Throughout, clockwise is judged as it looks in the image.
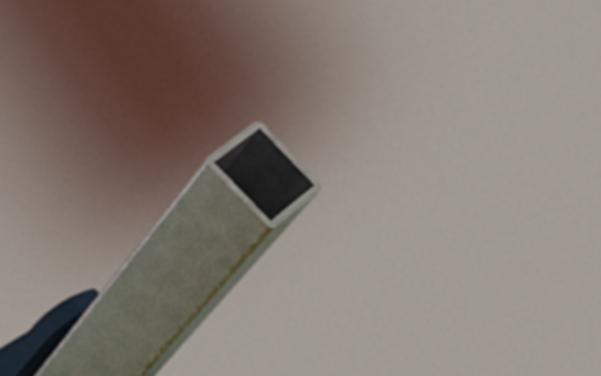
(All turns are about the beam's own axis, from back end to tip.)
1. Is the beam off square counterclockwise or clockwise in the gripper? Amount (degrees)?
Counterclockwise, 12°
